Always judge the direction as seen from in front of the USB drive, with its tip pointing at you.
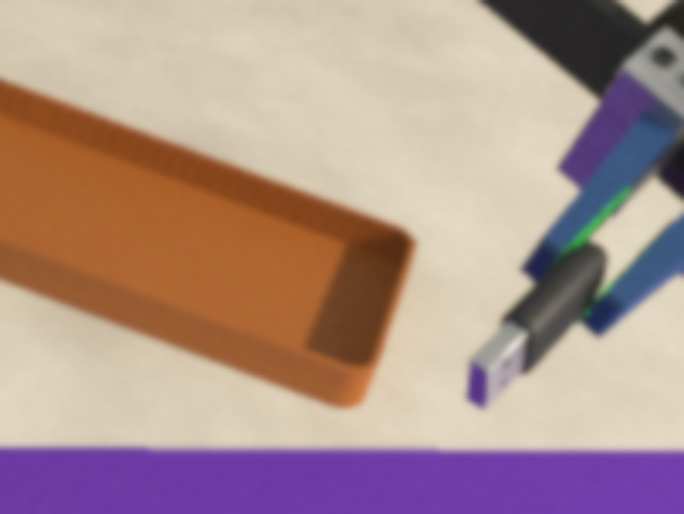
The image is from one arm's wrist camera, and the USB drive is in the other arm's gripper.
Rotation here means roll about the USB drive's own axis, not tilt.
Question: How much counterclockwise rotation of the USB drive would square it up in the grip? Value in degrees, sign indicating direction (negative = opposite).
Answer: -18.9
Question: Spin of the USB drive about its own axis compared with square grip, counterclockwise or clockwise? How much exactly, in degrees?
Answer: 18.9° counterclockwise
